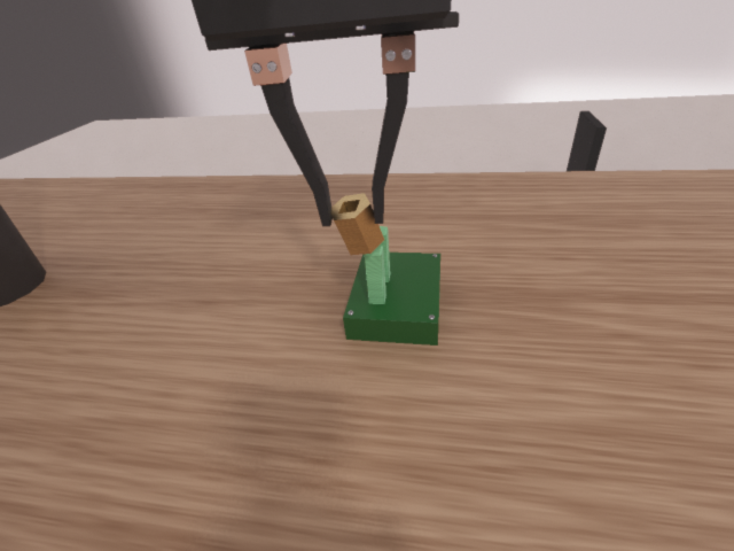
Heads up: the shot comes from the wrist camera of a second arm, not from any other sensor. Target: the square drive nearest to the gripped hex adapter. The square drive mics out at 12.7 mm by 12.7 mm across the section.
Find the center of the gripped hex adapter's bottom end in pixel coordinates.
[365, 241]
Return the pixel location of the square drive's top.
[373, 249]
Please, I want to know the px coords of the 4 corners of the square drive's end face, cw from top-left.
[367, 245], [381, 245], [379, 253], [365, 252]
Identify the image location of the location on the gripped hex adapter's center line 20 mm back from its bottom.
[355, 220]
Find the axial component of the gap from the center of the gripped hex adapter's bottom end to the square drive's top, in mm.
9.2
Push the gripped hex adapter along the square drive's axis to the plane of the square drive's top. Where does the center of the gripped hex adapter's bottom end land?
[366, 252]
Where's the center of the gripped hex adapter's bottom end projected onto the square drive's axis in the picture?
[372, 238]
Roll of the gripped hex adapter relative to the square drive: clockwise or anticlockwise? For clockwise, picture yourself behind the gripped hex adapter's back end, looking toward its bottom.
clockwise
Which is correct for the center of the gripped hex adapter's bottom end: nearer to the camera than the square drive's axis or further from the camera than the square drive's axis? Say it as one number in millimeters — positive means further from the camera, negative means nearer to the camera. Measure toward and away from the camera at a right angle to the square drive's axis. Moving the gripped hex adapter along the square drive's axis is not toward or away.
-3.6
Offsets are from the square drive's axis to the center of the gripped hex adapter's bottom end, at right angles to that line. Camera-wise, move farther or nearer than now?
Farther
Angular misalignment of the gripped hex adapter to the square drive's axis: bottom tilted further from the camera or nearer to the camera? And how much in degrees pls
6.8 degrees further
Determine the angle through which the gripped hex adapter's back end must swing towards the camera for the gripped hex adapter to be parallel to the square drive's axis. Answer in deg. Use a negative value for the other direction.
-6.8
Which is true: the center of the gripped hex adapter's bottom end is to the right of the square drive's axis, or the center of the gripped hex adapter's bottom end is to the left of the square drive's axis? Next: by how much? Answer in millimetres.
5.8 mm left
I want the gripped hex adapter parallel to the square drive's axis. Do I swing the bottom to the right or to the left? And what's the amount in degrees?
14.7 degrees left
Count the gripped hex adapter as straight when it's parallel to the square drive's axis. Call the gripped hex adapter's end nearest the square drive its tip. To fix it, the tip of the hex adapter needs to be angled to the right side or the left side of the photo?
It needs to be angled to the left side.
